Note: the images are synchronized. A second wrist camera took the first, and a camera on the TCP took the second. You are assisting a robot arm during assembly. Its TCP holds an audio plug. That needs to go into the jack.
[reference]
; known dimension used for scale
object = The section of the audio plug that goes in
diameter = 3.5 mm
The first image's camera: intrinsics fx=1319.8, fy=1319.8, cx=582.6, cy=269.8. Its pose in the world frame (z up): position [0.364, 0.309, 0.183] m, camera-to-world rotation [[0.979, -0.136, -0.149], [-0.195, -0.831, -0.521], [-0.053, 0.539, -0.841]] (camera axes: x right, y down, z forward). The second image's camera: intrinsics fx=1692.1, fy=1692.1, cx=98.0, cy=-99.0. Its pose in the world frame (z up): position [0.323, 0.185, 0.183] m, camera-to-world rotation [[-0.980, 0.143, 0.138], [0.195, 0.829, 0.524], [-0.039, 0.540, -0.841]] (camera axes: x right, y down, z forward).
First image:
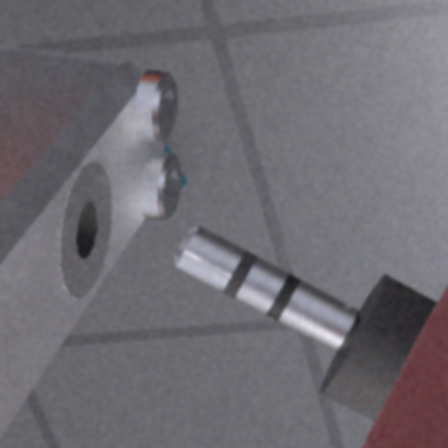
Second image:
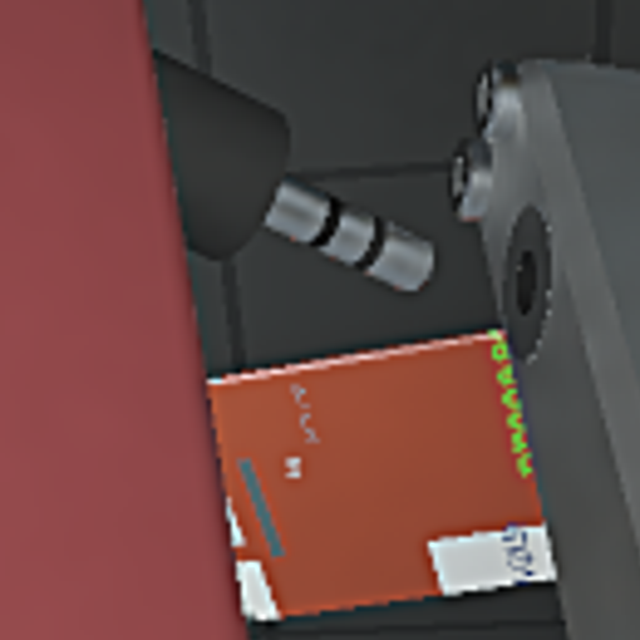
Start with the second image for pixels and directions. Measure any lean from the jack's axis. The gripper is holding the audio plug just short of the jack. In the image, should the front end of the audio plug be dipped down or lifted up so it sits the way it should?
up

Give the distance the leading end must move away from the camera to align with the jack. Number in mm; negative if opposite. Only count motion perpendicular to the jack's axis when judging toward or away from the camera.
0

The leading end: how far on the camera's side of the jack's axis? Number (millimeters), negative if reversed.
0

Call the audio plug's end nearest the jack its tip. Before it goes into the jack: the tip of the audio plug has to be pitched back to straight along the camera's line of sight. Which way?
Toward the lens

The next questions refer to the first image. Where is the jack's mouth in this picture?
[86, 230]

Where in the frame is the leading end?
[181, 243]

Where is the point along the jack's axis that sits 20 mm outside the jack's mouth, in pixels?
[361, 266]

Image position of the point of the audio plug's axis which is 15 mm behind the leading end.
[364, 339]

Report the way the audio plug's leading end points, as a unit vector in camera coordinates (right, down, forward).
[-0.85, -0.48, -0.22]

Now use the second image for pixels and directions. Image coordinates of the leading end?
[422, 269]

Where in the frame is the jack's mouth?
[526, 282]

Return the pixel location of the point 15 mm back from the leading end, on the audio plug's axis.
[229, 177]

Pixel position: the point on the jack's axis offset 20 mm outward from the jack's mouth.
[222, 246]

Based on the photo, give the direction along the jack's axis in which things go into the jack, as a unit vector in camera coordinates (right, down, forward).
[0.99, 0.12, 0.03]

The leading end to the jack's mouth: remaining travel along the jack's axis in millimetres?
7 mm

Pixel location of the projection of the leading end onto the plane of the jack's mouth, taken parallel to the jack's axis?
[526, 281]

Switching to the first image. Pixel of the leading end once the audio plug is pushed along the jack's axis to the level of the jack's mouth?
[87, 230]
